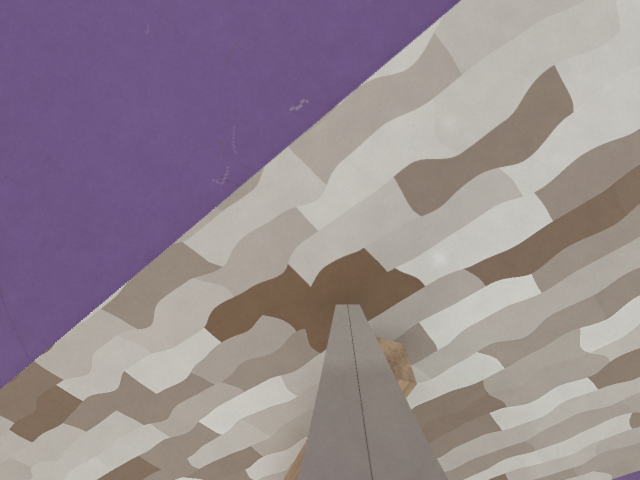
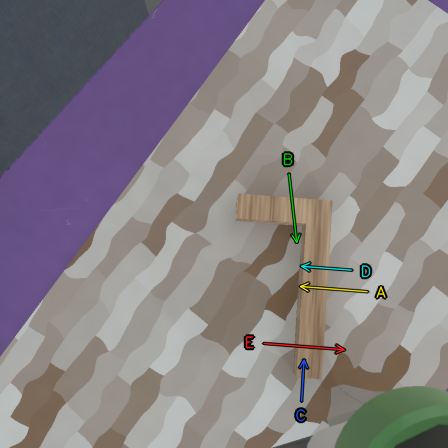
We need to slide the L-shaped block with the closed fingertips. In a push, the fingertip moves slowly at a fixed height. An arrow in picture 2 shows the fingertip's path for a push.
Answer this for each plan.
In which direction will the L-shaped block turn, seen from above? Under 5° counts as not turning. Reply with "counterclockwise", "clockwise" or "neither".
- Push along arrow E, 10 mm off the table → counterclockwise
